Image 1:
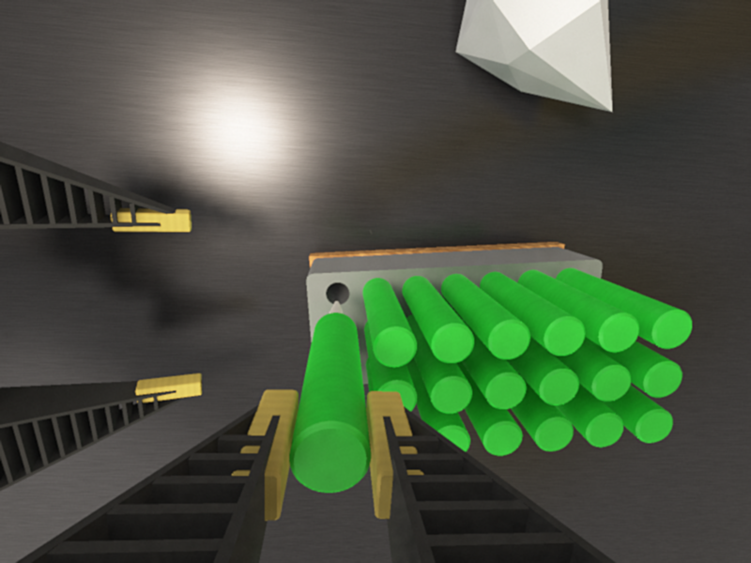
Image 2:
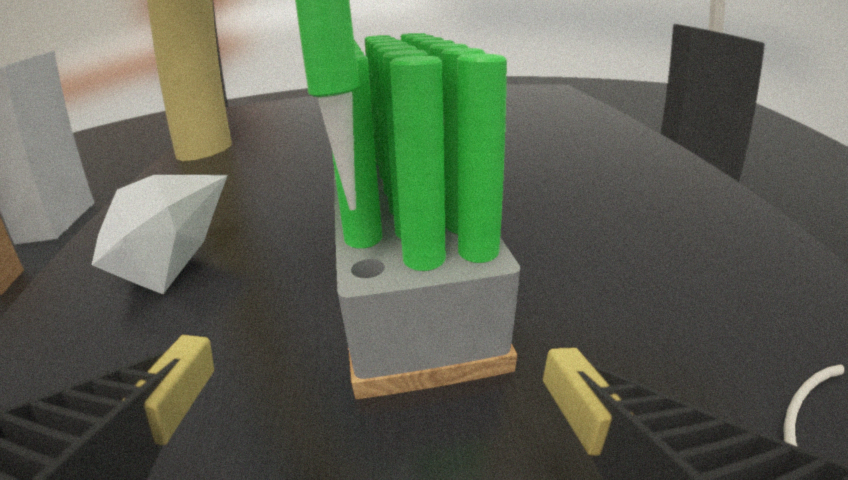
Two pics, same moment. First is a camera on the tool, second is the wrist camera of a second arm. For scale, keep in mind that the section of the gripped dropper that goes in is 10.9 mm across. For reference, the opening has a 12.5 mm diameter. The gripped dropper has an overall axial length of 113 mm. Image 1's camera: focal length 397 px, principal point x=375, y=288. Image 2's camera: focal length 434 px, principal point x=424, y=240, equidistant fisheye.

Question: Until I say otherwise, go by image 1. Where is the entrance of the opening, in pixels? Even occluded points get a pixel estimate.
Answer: x=337, y=293

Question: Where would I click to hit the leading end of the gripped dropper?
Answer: x=336, y=303

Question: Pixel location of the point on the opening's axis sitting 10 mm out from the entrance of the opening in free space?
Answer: x=337, y=299

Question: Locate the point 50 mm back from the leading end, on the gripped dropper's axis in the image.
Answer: x=335, y=341

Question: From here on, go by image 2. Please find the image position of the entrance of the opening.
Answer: x=367, y=268

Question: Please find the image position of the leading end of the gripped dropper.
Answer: x=352, y=208

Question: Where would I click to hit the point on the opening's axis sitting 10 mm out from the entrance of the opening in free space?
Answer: x=364, y=245

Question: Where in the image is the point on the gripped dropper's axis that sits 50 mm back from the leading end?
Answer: x=330, y=60

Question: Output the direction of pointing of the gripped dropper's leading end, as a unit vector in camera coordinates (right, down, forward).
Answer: [0.08, 0.85, 0.52]

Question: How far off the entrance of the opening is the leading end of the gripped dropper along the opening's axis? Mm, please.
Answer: 24.9 mm

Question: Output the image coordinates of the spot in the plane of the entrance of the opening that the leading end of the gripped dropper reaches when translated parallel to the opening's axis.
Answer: x=360, y=269

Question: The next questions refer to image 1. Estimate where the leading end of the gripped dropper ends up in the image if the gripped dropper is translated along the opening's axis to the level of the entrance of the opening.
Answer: x=337, y=289

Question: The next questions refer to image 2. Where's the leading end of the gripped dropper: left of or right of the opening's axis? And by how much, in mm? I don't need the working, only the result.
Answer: Left, 2.6 mm

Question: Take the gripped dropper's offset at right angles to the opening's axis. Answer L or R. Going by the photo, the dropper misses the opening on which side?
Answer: L

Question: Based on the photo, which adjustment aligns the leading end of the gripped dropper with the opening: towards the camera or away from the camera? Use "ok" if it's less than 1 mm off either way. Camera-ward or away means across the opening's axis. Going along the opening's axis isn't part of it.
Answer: ok

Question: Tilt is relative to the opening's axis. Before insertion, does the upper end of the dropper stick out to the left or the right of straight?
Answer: left

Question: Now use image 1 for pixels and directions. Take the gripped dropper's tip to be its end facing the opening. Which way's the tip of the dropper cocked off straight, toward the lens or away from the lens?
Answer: Away
